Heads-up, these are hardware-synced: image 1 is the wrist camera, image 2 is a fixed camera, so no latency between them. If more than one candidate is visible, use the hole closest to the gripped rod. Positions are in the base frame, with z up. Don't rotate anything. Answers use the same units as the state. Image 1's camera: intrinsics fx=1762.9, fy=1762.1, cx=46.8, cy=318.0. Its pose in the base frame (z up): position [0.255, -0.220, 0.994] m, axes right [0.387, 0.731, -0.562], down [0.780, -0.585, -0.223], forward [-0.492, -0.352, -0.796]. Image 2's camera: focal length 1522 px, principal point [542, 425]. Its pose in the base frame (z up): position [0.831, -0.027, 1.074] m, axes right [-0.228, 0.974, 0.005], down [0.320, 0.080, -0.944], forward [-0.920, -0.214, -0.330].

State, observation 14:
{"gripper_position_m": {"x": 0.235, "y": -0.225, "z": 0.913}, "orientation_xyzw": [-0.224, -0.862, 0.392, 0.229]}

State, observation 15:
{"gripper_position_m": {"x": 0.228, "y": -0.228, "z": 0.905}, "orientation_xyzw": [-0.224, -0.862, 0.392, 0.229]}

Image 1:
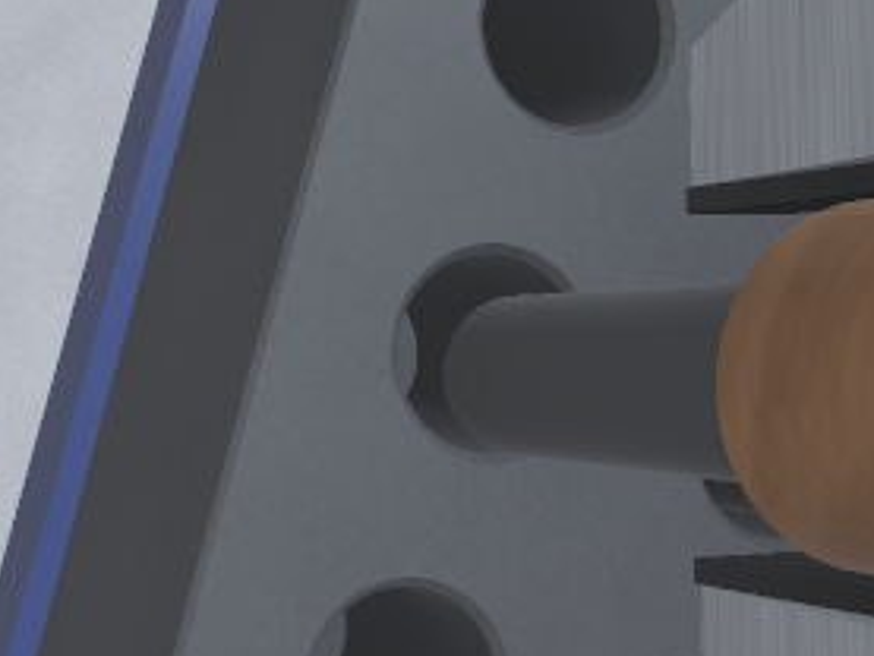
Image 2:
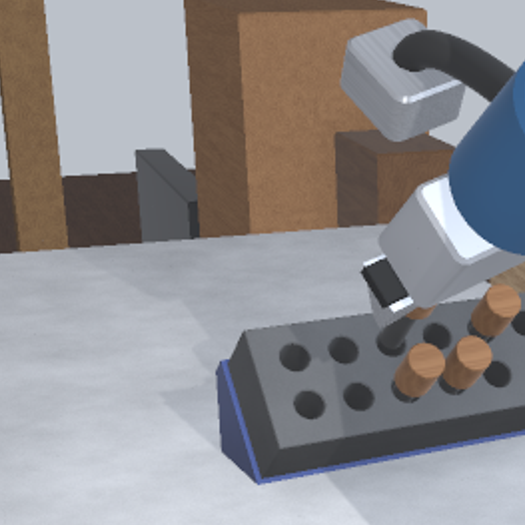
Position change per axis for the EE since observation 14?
{"x": -0.007, "y": -0.003, "z": -0.008}

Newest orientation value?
[-0.224, -0.862, 0.392, 0.229]

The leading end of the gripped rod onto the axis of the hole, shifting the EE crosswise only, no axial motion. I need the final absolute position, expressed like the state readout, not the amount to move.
{"x": 0.227, "y": -0.227, "z": 0.905}
